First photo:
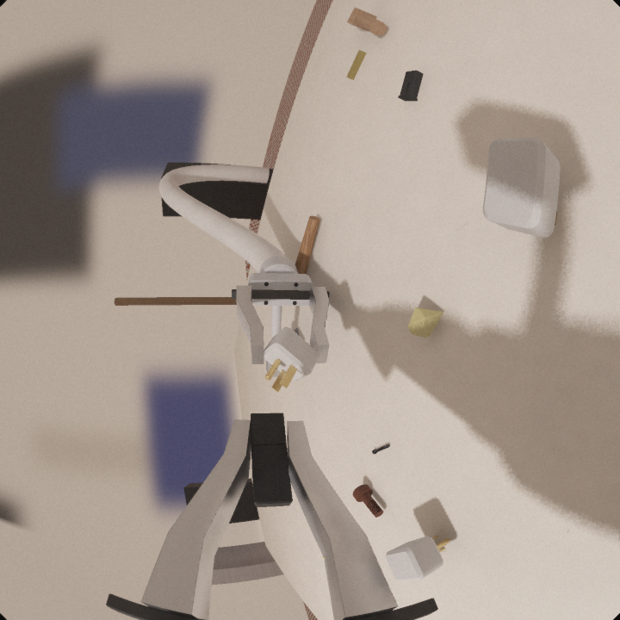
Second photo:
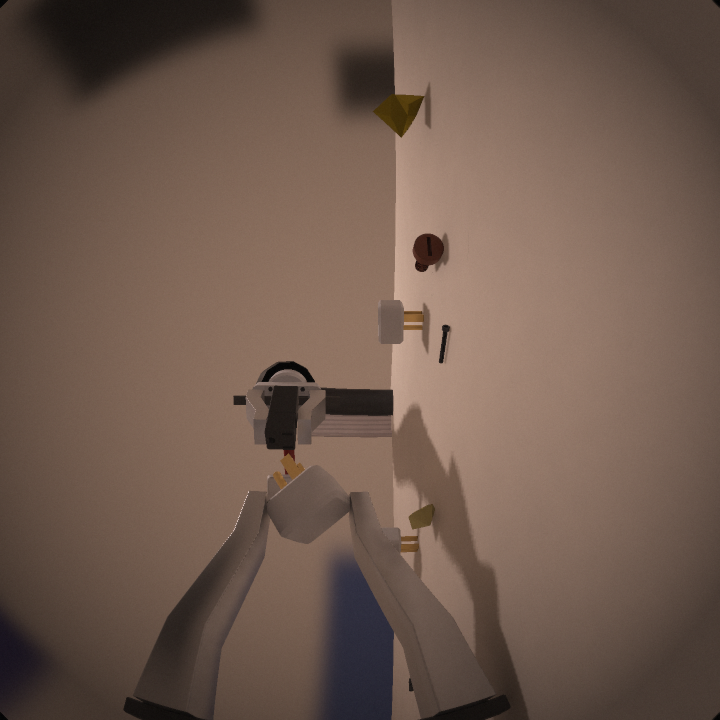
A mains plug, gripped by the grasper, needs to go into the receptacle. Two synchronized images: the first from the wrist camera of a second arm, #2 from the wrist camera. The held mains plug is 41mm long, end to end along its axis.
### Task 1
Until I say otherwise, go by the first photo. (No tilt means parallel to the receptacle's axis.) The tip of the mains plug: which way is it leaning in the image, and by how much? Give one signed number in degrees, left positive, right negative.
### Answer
30°
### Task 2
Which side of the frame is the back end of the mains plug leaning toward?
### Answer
Right
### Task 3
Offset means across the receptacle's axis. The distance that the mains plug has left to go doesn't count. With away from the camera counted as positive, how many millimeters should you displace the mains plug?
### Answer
-12.5 mm
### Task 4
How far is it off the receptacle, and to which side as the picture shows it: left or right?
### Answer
5.6 mm to the right
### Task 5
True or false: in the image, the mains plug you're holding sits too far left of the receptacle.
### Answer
False
